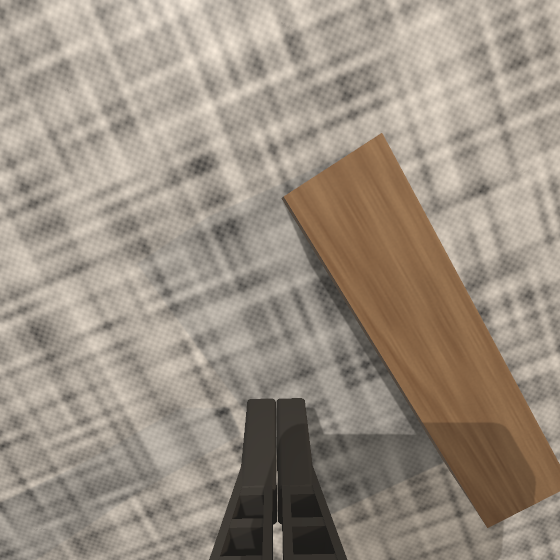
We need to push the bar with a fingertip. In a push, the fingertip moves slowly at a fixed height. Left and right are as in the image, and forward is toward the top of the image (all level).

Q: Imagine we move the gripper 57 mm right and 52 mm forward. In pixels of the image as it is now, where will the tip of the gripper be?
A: (454, 268)

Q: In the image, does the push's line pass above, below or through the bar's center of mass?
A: Above it

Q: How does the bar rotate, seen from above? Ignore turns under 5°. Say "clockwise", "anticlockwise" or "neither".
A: clockwise
